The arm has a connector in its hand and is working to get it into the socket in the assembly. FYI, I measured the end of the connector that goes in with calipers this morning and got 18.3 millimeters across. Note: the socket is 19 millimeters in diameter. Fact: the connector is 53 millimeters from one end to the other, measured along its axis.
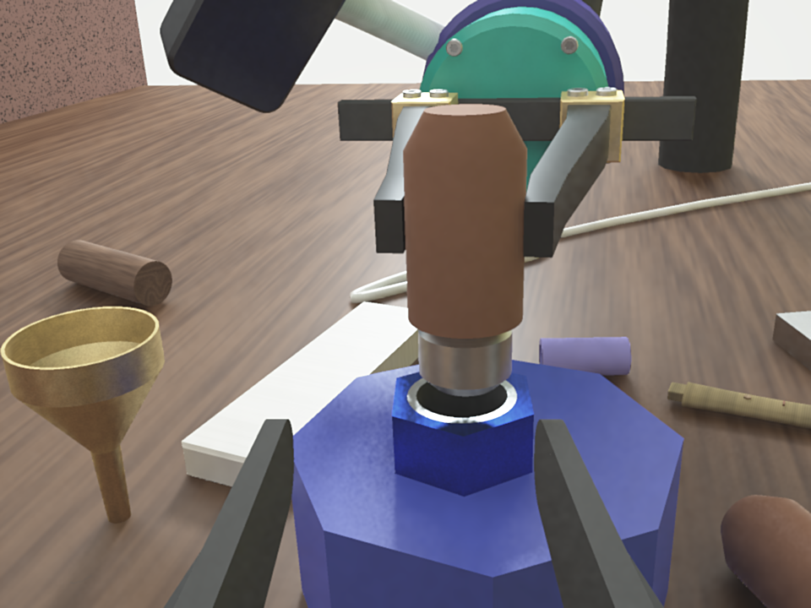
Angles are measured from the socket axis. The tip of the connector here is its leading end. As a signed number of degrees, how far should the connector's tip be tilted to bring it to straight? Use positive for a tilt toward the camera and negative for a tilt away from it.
-2°
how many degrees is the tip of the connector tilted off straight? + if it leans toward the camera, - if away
+2°
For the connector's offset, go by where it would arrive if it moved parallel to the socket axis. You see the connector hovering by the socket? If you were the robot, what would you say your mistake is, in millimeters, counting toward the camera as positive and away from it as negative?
+5 mm
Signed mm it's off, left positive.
-1 mm
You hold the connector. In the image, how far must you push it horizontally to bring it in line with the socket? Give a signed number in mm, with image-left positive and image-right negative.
+1 mm
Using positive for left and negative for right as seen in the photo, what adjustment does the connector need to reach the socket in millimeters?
+1 mm
